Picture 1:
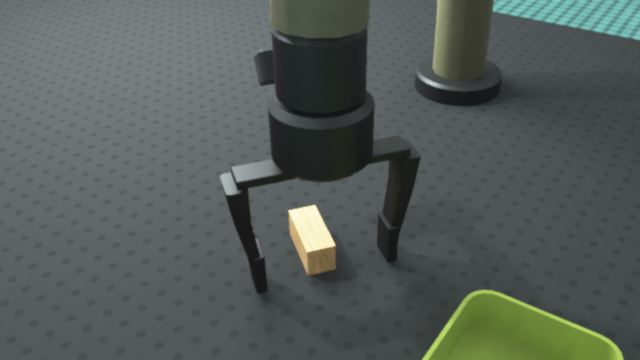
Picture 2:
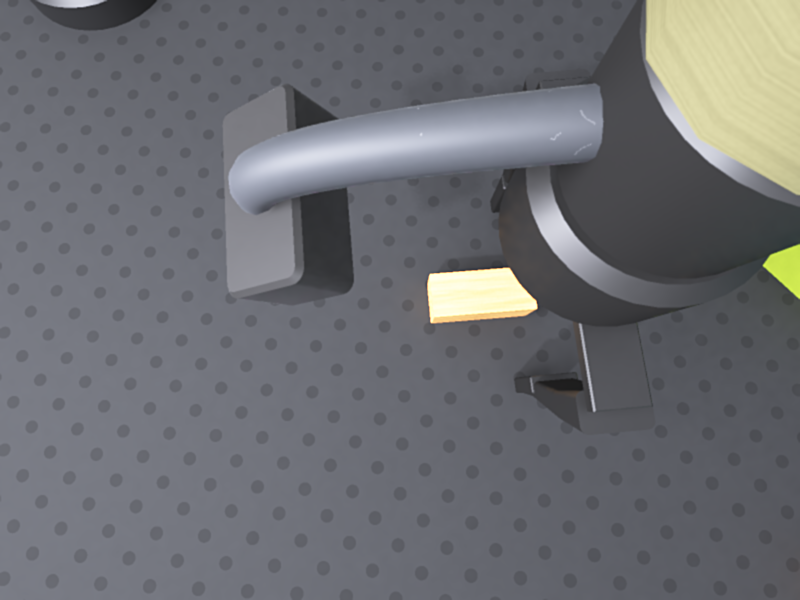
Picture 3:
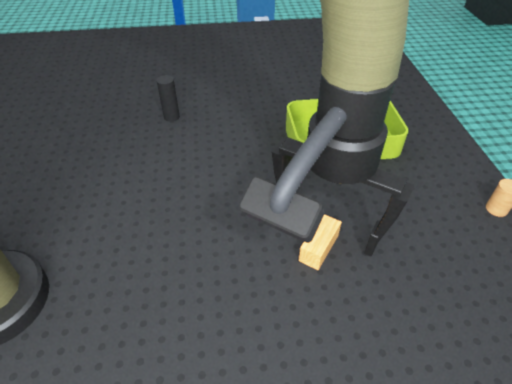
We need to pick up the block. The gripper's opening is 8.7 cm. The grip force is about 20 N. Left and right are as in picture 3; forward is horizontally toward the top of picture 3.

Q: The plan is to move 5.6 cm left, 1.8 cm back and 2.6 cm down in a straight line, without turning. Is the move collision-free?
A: No
